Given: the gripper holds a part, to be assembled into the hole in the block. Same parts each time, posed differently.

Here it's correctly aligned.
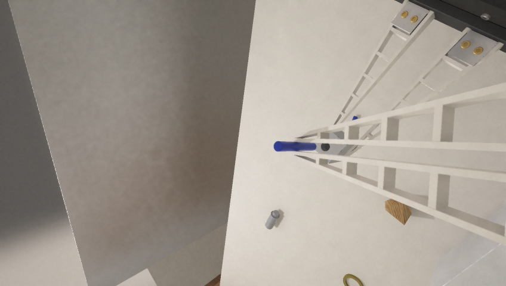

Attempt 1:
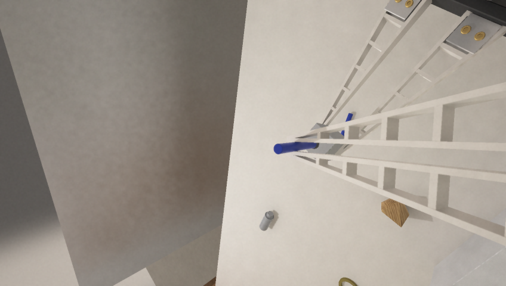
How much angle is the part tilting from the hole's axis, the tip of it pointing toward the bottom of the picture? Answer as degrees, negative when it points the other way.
-3.6
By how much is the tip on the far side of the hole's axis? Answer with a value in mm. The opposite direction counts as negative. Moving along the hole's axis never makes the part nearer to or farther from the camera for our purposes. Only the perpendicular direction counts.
-2.7
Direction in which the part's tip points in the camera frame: [0.58, -0.06, 0.81]

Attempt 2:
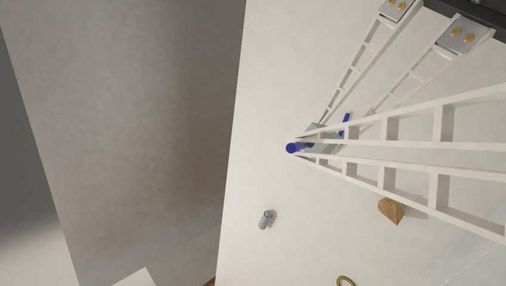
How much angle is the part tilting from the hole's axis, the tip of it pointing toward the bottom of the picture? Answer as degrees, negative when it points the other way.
-2.0
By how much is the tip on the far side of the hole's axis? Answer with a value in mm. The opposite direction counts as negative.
0.6
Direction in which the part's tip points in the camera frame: [0.34, -0.04, 0.94]
